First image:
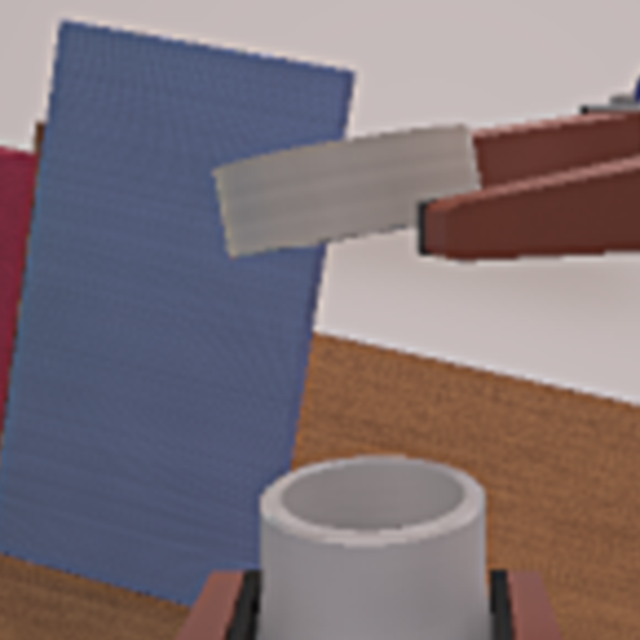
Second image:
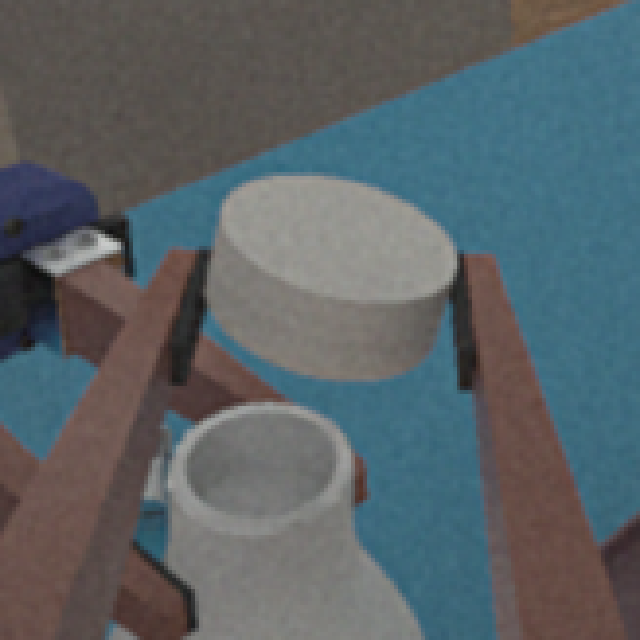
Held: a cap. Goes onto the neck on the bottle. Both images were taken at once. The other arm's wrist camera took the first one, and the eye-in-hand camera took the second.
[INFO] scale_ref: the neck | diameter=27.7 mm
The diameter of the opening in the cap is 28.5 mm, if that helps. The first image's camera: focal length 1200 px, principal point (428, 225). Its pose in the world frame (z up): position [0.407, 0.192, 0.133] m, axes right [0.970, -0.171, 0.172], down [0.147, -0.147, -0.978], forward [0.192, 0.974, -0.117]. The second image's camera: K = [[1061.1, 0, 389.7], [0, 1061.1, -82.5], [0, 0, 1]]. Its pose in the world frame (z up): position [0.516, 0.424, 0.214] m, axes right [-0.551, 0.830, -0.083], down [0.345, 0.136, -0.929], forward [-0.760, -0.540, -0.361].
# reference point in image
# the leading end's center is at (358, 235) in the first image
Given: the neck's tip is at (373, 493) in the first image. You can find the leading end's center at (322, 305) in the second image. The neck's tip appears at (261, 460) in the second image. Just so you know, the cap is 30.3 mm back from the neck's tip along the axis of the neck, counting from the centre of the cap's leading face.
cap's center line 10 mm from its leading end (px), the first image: (344, 158)
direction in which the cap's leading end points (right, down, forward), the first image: [0.17, 0.98, 0.01]
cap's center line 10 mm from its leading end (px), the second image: (338, 240)
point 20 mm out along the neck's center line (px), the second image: (261, 342)
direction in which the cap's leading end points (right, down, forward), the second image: [-0.23, 0.95, 0.19]
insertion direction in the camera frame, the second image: [-0.02, 0.98, 0.21]
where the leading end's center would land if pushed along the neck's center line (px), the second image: (320, 492)
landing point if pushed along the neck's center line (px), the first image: (362, 462)
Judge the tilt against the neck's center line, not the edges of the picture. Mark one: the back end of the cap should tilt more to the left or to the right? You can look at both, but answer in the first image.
right
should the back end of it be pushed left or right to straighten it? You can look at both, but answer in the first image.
right
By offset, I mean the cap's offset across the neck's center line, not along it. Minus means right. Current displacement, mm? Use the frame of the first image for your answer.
1 mm
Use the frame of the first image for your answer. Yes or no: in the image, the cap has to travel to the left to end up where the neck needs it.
No
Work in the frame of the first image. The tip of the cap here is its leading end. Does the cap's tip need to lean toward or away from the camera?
It needs to lean away from the camera.
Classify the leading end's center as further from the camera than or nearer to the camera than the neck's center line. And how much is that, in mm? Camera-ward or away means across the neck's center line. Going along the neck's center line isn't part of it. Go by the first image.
further, 11 mm
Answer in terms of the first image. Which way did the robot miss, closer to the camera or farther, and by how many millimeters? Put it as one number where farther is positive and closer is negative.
+11 mm
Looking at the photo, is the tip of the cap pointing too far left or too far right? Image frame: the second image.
It's pointing too far left.
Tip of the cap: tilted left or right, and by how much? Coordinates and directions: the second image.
Left by 12°
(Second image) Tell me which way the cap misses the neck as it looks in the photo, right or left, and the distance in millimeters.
Right, 9 millimeters
